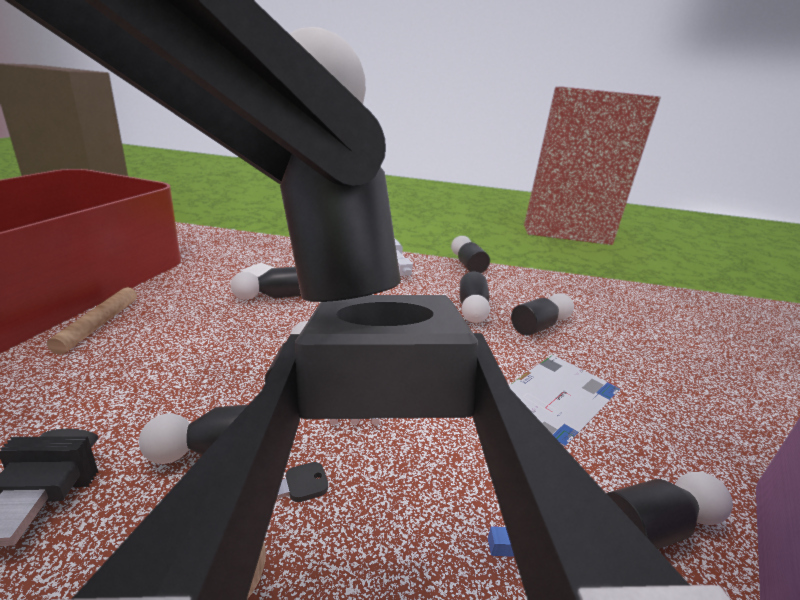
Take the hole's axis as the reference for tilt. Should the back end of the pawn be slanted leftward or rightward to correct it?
It should be slanted rightward.

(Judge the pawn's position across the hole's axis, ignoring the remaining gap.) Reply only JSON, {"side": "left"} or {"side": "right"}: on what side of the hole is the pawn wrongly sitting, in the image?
{"side": "left"}

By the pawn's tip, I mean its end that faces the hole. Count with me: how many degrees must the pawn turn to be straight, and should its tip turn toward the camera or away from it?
2 degrees, away from the camera.

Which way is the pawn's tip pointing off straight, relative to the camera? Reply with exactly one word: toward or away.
toward

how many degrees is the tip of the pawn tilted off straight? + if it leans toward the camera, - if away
+2°

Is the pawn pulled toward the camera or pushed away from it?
pulled

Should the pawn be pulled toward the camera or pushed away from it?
pushed

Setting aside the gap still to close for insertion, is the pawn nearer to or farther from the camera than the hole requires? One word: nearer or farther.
nearer
